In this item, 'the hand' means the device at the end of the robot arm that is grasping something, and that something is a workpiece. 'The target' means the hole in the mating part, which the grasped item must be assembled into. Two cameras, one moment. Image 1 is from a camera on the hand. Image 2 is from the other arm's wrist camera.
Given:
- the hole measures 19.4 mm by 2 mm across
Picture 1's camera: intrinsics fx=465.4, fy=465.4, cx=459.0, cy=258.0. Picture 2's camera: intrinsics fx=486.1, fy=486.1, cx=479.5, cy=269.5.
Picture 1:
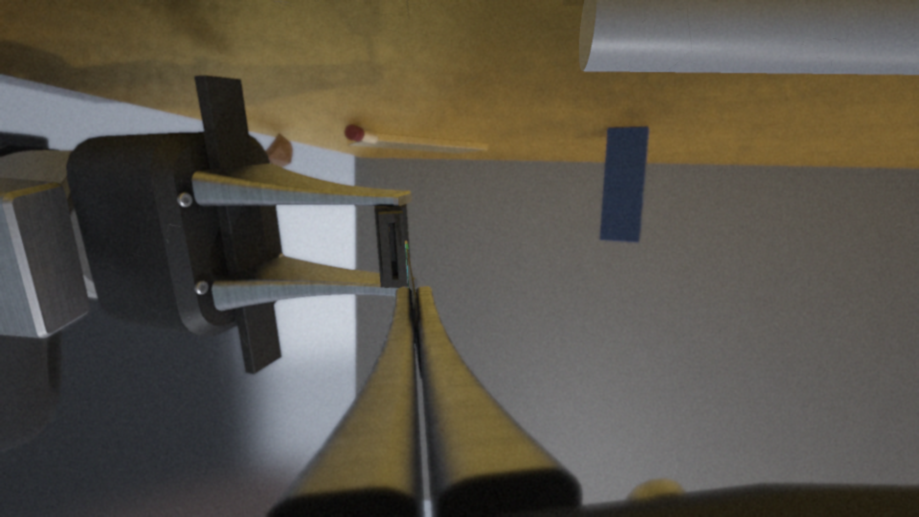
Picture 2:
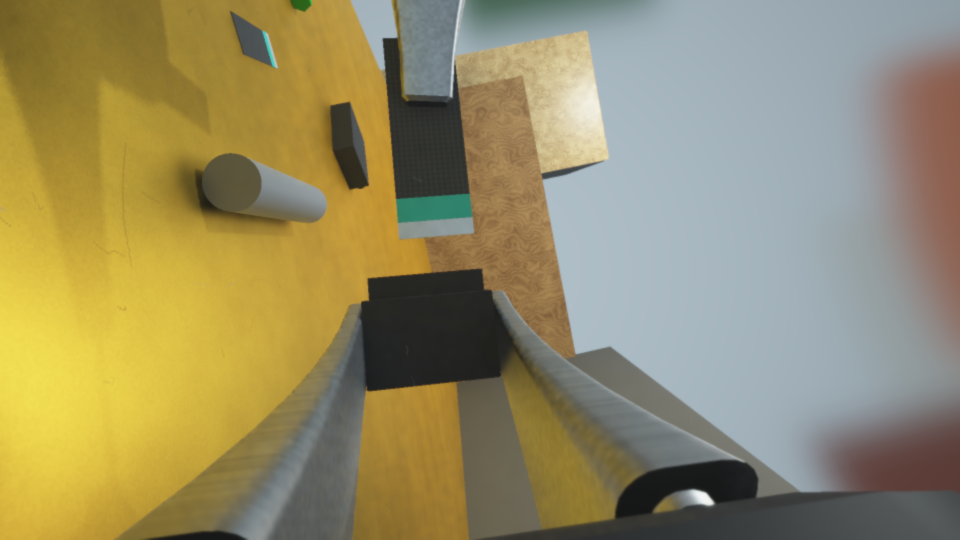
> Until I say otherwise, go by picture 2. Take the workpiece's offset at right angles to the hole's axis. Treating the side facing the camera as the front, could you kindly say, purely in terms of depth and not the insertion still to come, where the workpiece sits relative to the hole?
Behind it

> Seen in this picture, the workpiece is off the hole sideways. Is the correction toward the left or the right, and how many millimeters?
Toward the left, 3.4 mm
